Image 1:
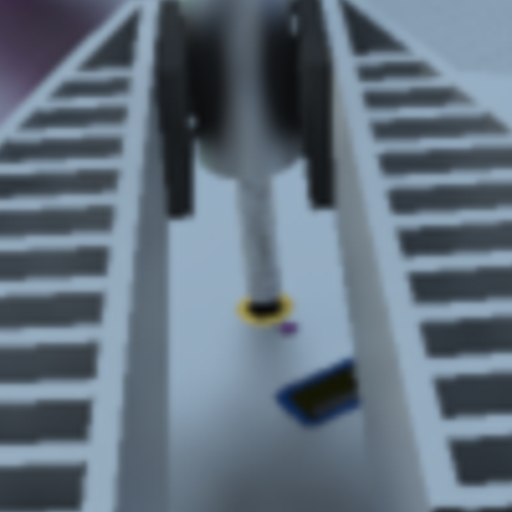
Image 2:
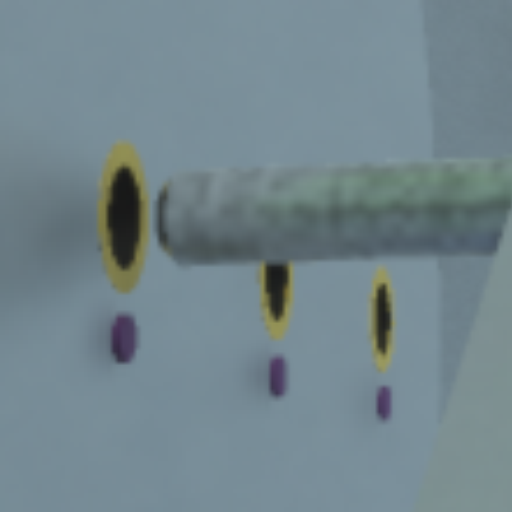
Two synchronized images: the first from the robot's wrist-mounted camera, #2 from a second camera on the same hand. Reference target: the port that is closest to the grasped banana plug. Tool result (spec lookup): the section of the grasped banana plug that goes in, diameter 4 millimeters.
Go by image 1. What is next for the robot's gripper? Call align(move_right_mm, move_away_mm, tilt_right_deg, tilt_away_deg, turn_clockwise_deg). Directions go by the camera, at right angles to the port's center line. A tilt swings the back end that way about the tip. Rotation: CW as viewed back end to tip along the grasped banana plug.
align(0.0, 0.1, 0, 0, 0)
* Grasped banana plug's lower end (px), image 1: [264, 295]
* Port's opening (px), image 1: [265, 307]
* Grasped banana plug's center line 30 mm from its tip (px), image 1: [240, 46]
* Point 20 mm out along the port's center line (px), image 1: [250, 149]
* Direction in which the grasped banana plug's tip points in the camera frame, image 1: [0.04, 0.86, 0.51]
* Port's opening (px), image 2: [123, 217]
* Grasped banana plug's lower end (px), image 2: [166, 218]
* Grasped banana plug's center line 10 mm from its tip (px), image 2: [405, 209]
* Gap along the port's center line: 2 mm
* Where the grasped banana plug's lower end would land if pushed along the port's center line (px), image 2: [123, 220]
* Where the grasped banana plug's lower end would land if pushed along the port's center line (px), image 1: [265, 308]
